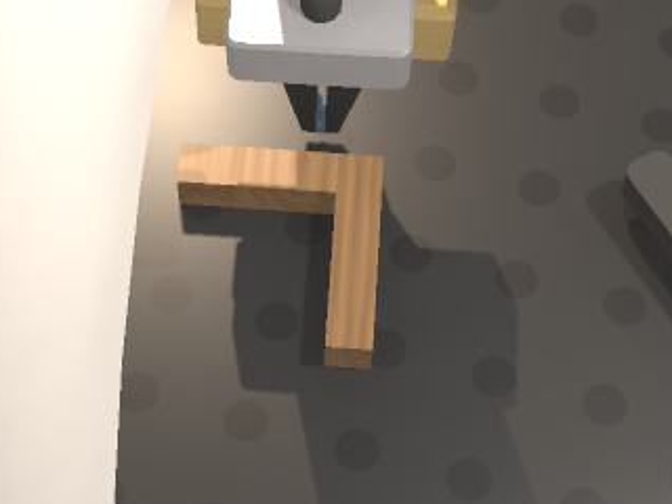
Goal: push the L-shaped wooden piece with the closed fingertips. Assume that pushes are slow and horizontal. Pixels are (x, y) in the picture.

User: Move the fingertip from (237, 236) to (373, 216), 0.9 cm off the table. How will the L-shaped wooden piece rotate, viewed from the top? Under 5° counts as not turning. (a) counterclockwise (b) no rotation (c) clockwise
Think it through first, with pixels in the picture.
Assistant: In the picture, it goes mostly right.
The center of mass is at (312, 224).
The push's line passes through the center of mass.
Pushing right, through the center of mass, slides it with almost no turn.
Answer: b
